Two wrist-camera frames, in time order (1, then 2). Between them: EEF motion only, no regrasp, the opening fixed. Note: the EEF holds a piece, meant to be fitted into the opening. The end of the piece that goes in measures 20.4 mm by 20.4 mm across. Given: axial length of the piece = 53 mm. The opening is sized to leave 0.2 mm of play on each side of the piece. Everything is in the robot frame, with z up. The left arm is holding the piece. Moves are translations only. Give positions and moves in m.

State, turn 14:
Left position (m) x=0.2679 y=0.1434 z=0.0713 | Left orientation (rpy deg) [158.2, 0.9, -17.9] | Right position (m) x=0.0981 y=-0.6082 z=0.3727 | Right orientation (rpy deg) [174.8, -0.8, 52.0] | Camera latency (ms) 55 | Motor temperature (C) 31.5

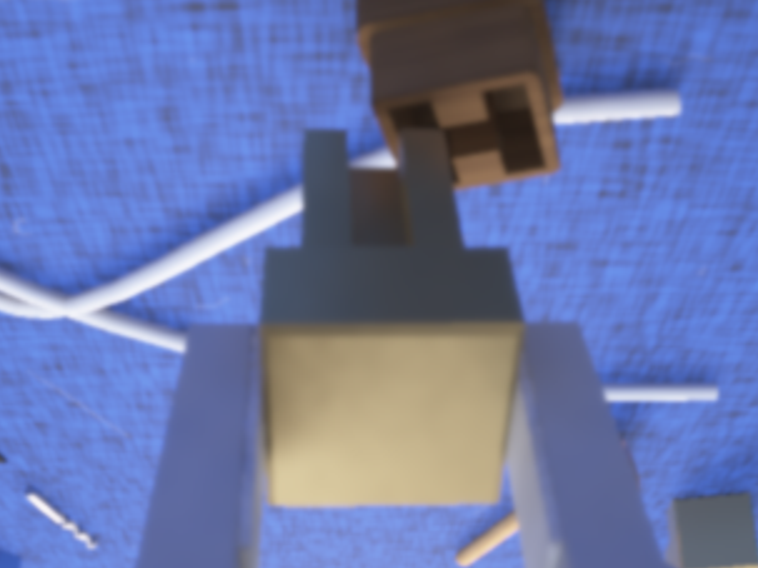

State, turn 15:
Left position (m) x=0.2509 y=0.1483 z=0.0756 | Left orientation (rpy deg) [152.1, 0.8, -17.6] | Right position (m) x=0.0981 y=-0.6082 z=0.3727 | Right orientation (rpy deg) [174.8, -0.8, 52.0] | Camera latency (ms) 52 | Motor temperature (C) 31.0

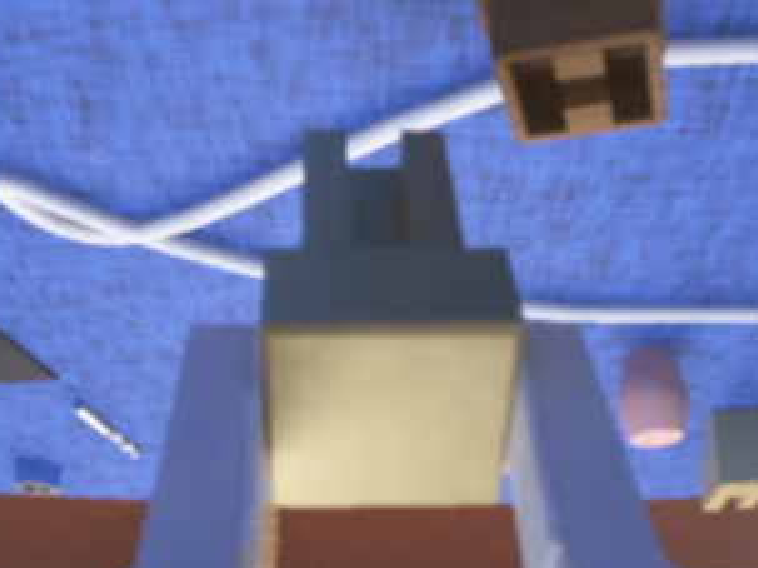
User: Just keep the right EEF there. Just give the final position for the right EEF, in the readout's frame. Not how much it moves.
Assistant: x=0.0981 y=-0.6082 z=0.3727
